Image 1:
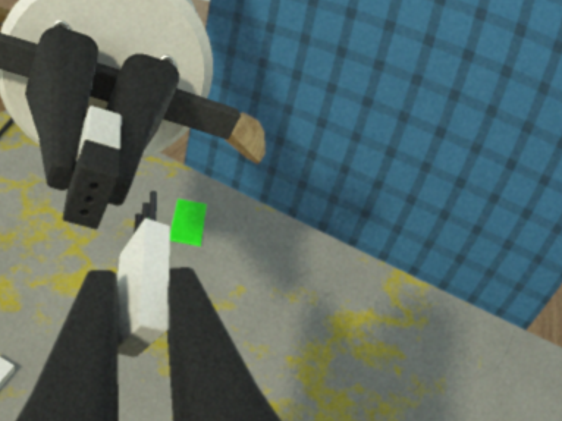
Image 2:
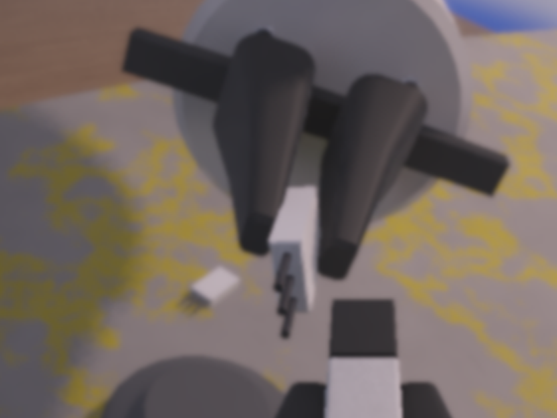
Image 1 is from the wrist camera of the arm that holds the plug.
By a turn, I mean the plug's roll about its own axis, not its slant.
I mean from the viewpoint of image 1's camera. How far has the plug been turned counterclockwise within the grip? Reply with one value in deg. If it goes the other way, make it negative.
-25
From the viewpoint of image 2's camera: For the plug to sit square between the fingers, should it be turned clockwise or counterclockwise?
clockwise
